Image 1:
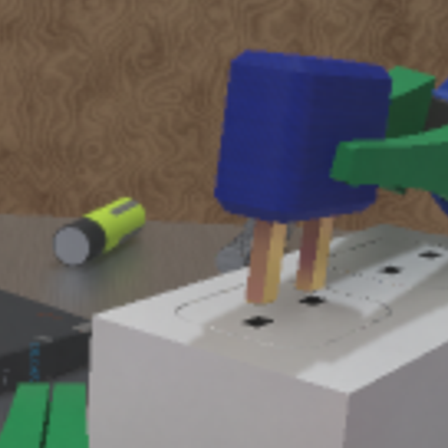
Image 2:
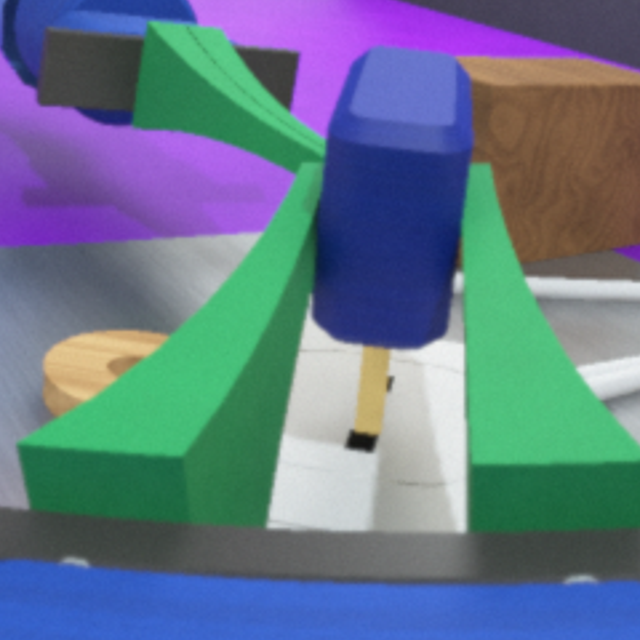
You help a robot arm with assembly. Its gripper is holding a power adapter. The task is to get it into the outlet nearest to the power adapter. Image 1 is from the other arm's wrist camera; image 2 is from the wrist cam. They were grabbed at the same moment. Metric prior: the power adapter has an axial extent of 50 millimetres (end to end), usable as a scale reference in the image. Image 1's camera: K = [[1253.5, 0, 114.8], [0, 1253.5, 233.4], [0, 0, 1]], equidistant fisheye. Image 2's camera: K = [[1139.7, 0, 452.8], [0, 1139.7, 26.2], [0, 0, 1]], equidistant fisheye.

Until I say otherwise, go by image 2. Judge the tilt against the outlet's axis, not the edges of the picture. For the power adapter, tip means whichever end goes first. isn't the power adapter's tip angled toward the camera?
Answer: no
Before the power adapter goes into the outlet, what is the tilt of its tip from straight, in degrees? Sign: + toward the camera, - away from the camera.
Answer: -5°
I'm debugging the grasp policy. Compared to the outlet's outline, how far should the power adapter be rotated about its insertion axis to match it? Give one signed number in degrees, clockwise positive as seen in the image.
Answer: 4°
